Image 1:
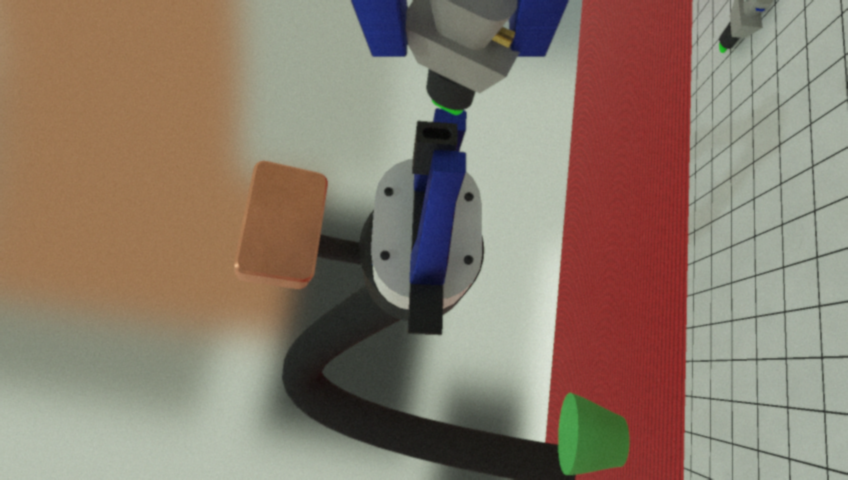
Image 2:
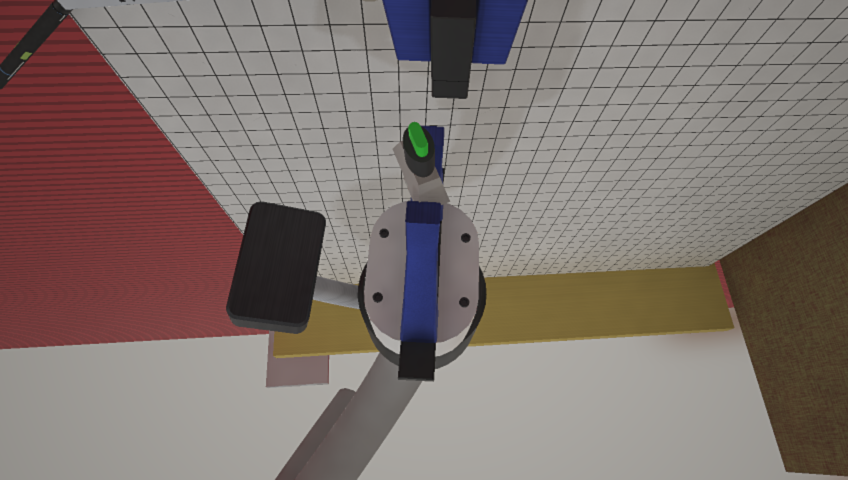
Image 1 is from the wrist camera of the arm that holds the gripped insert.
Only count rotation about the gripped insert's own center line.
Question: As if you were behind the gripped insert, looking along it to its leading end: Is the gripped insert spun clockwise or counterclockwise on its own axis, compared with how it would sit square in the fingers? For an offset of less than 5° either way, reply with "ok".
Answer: clockwise
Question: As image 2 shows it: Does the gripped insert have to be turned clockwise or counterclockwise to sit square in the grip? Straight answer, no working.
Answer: clockwise
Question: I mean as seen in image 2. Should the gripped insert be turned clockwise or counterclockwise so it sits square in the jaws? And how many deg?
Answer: clockwise, 24.7°
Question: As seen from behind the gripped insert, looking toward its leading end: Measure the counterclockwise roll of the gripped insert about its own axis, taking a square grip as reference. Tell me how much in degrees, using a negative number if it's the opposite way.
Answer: -24.7
